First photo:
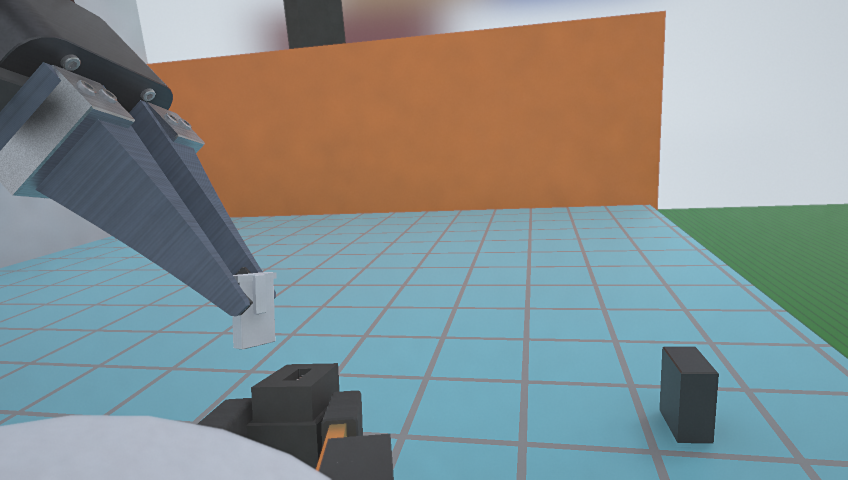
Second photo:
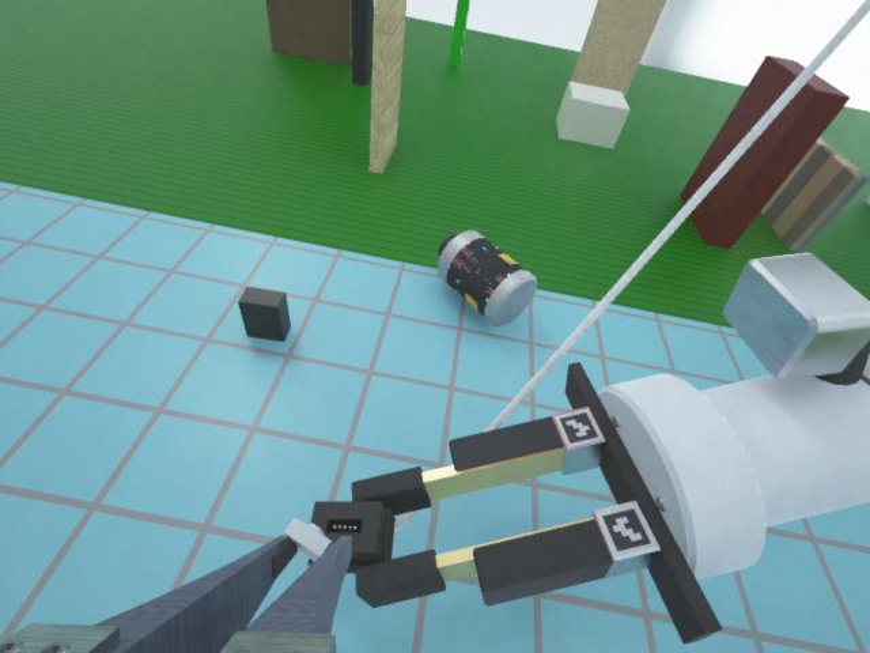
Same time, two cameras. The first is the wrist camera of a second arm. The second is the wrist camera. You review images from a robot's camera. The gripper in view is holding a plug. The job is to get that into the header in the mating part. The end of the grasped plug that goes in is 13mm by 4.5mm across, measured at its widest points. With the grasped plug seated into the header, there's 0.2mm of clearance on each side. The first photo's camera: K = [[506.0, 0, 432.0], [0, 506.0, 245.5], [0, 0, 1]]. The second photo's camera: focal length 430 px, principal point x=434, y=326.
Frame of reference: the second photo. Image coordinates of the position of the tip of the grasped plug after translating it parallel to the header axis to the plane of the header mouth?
x=333, y=567
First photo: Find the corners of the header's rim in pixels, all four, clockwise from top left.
x=281, y=380, x=298, y=368, x=312, y=368, x=297, y=380
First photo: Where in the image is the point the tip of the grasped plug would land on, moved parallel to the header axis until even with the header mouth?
x=256, y=374
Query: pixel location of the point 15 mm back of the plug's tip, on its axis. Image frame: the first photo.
x=253, y=298
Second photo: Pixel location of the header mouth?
x=344, y=525
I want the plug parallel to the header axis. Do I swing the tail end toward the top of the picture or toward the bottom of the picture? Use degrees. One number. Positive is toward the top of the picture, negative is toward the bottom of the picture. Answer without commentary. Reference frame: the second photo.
-2
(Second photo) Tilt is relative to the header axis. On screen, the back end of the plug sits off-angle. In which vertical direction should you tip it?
Down
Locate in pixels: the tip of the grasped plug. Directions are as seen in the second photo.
x=326, y=560
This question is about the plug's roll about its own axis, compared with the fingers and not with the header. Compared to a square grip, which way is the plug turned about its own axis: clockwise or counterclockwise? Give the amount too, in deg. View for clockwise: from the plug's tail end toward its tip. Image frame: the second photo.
27 degrees clockwise
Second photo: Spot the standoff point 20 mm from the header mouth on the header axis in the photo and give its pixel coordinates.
x=329, y=505
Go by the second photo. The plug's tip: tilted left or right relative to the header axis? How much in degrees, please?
1 degree left
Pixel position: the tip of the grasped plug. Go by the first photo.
x=254, y=345
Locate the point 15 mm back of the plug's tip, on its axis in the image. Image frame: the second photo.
x=314, y=545
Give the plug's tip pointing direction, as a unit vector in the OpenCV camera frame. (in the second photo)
[0.07, 0.70, 0.71]
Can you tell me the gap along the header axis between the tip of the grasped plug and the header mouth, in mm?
9
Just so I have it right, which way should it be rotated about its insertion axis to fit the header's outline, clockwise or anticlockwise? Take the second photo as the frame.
Anticlockwise
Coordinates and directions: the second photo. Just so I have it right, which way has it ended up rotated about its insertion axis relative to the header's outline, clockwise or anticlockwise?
Clockwise
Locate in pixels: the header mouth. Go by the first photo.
x=297, y=374
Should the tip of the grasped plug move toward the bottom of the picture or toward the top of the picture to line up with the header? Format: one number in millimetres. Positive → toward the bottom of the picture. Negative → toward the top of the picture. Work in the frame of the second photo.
-14
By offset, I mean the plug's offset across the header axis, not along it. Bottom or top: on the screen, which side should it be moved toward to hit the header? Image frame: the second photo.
top
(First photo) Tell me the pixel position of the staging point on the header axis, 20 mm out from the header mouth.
x=294, y=311
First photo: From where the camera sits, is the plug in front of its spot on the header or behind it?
behind
